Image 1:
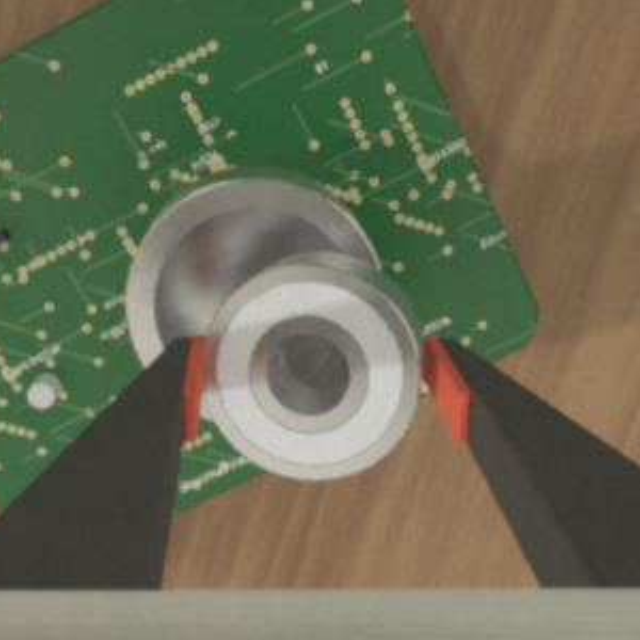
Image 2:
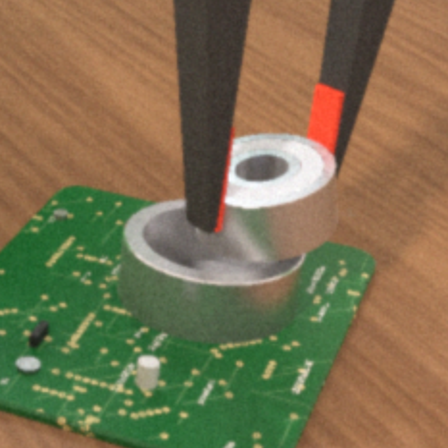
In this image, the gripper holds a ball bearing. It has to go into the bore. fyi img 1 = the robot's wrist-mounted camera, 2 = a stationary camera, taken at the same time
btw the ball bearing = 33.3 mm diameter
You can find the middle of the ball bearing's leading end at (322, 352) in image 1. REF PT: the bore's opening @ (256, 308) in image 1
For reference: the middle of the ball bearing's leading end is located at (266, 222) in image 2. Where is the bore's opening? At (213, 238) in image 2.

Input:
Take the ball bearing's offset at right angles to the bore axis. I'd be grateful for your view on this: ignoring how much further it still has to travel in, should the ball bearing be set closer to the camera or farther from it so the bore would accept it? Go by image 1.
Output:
closer
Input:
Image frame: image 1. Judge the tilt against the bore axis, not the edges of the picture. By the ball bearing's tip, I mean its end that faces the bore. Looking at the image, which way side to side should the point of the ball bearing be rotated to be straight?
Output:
Left
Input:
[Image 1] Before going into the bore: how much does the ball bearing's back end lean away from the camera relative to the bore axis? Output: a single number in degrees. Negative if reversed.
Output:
-6.7
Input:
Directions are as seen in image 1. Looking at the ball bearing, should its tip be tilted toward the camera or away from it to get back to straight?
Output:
toward
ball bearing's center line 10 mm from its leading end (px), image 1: (313, 367)
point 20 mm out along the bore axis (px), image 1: (257, 345)
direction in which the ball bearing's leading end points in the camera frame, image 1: [0.18, -0.21, 0.96]
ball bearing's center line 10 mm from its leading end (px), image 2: (263, 186)
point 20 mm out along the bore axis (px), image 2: (223, 162)
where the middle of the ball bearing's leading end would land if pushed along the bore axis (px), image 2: (264, 237)
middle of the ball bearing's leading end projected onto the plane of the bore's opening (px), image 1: (320, 345)
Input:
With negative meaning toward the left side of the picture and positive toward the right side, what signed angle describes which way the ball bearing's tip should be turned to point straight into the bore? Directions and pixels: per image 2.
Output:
-11.6°
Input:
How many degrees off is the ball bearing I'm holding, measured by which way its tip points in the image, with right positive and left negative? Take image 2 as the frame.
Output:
11.6°
